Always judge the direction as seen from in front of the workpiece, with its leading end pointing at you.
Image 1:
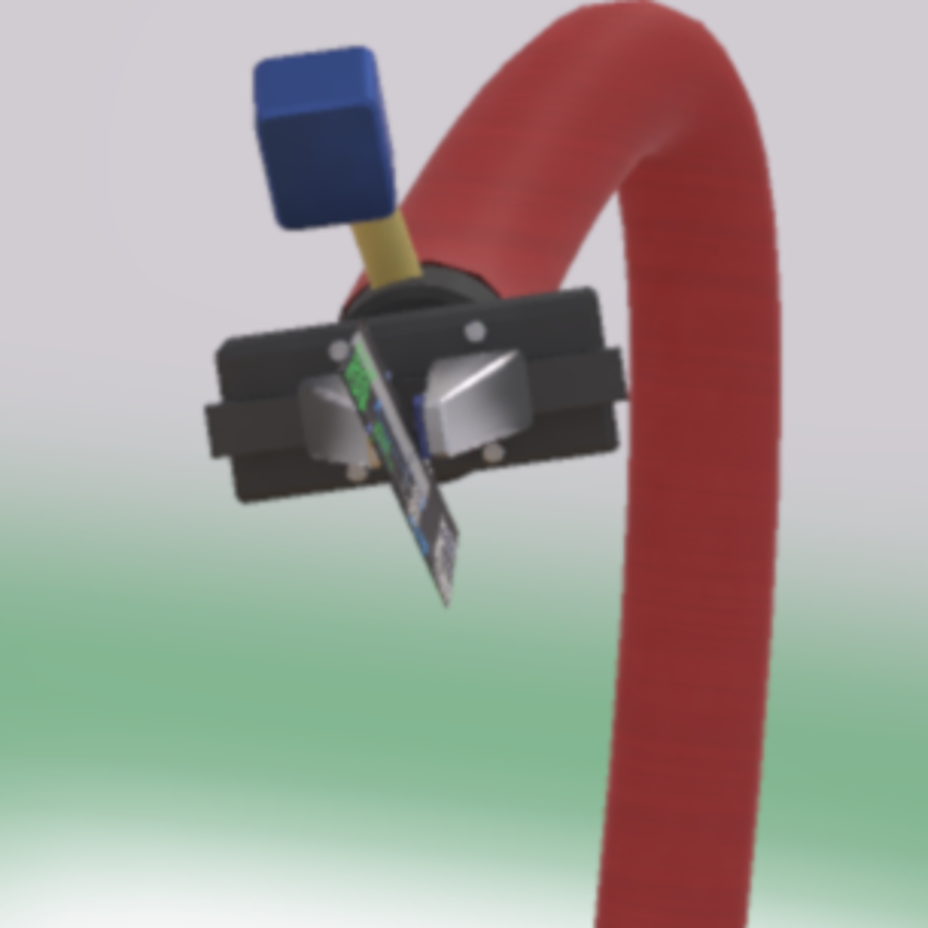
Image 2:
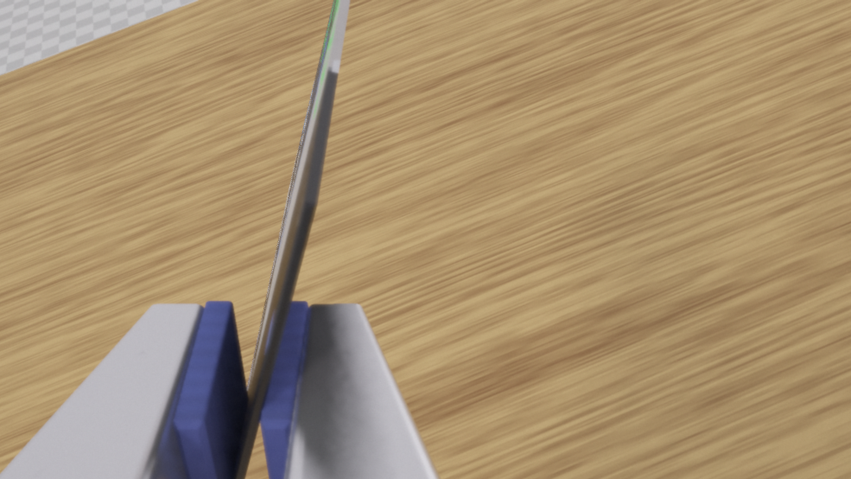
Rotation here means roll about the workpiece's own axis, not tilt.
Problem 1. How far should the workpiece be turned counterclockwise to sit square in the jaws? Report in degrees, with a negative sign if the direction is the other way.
-16
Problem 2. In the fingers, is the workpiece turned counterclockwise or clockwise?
Counterclockwise
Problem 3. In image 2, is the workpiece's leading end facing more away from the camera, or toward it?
Away
